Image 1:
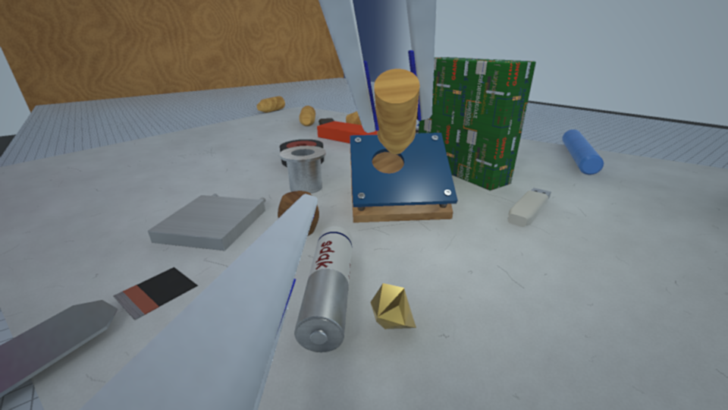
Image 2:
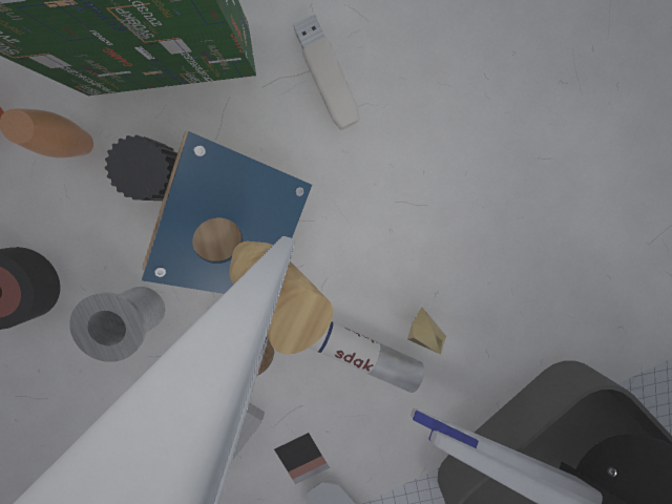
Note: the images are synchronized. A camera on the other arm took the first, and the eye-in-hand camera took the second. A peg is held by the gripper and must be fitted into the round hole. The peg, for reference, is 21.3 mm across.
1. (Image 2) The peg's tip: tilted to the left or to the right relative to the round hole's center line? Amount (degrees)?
Left, 4.9°

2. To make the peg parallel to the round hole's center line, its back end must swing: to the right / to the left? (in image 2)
Left

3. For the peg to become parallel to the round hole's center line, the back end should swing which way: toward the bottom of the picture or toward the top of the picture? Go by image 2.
Up

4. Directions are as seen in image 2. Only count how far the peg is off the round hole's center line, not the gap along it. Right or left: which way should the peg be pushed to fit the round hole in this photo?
It should be pushed to the left.

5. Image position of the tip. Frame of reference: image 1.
[396, 146]

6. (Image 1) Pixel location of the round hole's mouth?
[388, 160]

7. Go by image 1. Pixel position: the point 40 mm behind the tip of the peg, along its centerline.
[396, 98]

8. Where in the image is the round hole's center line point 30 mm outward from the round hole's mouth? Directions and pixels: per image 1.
[392, 126]

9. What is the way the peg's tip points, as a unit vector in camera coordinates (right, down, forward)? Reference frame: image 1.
[0.09, 0.40, 0.91]

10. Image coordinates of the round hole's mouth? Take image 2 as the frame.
[218, 241]

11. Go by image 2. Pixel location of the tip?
[245, 253]

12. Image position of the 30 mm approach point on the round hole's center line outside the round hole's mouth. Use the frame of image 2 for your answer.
[233, 264]

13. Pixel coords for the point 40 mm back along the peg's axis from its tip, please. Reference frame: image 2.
[290, 308]

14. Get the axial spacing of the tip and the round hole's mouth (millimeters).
20 mm

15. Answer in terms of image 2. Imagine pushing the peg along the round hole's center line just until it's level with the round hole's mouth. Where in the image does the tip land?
[234, 239]

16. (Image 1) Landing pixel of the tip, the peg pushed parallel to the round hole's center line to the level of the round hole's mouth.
[393, 168]

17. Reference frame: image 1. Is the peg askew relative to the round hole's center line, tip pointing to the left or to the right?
Right
